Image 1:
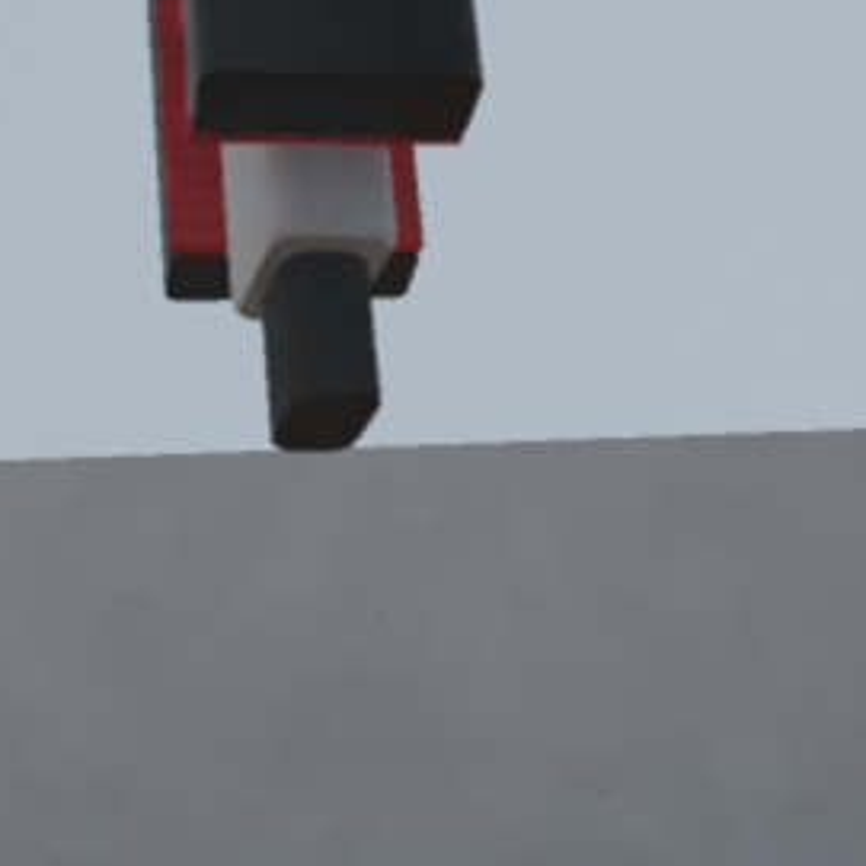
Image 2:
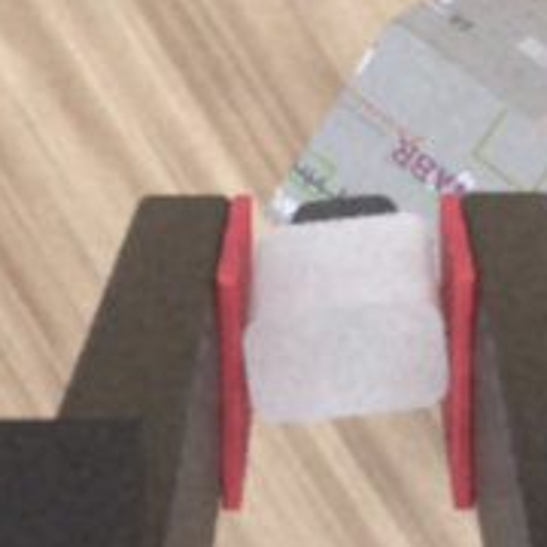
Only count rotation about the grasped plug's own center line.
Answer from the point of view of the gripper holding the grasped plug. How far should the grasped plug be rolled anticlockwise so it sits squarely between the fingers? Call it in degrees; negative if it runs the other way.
-6

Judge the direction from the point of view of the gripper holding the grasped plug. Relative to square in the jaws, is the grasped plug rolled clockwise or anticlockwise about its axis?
anticlockwise

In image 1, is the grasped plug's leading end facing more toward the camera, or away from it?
toward

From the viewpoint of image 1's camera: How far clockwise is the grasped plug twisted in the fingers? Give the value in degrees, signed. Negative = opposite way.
6
